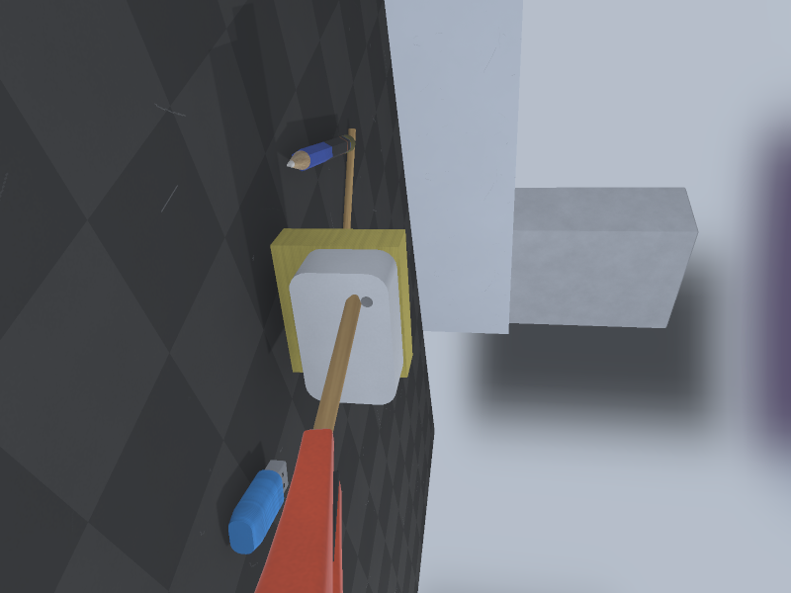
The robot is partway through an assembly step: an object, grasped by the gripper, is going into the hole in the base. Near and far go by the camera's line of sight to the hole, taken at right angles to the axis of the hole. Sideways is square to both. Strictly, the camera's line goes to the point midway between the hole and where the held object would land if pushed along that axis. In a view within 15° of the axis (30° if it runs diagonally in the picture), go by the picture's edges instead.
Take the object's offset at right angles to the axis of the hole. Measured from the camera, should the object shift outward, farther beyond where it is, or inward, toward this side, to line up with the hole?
Outward

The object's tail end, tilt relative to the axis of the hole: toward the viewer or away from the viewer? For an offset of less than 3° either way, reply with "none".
away

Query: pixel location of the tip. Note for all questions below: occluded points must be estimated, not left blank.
(354, 297)

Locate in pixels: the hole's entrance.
(366, 302)

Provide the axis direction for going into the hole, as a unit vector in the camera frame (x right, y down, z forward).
[0.16, -0.49, 0.85]

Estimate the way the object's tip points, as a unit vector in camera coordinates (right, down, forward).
[0.10, -0.63, 0.77]

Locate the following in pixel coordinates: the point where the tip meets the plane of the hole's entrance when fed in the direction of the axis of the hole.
(387, 222)

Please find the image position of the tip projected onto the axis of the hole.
(331, 389)

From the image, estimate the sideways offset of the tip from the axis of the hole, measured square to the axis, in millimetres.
32.8 mm
